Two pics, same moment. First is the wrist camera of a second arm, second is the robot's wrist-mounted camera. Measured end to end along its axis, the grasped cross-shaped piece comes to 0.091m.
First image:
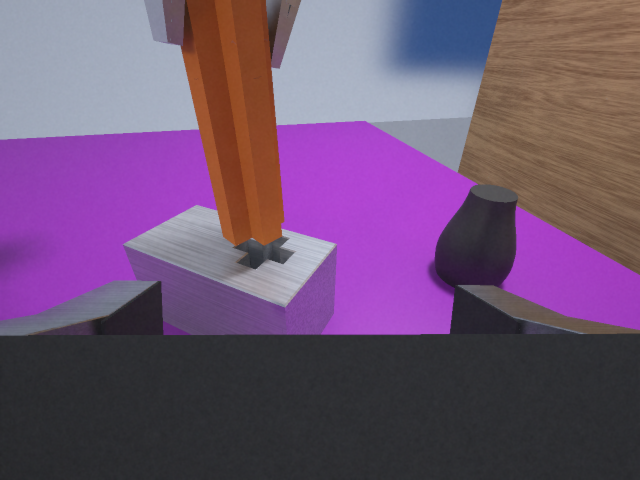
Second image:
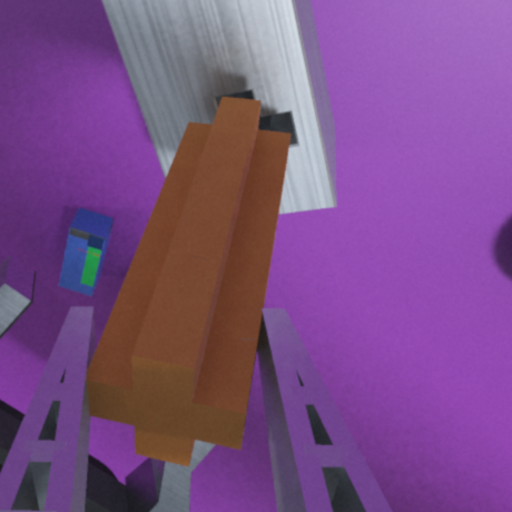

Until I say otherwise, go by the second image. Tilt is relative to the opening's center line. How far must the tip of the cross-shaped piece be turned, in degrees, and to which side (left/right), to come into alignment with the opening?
2 degrees, left
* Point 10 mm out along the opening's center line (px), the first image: (262, 231)
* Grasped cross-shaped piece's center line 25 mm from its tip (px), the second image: (223, 195)
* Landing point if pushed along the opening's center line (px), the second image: (241, 125)
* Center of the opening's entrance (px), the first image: (264, 249)
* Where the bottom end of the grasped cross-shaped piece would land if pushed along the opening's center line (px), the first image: (257, 247)
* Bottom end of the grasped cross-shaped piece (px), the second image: (237, 143)
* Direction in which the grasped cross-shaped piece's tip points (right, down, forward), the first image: [0.01, 0.82, 0.57]
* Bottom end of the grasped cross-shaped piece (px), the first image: (254, 229)

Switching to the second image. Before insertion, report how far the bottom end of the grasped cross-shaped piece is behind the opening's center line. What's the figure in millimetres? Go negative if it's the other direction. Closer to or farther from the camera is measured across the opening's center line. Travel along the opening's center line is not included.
-3.7

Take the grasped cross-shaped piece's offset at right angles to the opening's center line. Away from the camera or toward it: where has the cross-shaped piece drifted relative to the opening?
Toward it
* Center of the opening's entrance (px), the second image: (244, 137)
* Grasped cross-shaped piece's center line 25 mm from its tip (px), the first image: (247, 179)

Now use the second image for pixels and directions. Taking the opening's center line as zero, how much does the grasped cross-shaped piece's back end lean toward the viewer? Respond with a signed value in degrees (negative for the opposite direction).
-1
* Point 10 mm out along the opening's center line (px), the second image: (241, 155)

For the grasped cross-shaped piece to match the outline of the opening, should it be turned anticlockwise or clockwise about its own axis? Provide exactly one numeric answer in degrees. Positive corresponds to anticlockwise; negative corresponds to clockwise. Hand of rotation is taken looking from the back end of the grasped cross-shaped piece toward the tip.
18

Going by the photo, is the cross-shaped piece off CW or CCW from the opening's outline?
It's off 18° CW.

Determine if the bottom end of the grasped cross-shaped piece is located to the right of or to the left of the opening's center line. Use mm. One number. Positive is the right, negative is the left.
-1.6
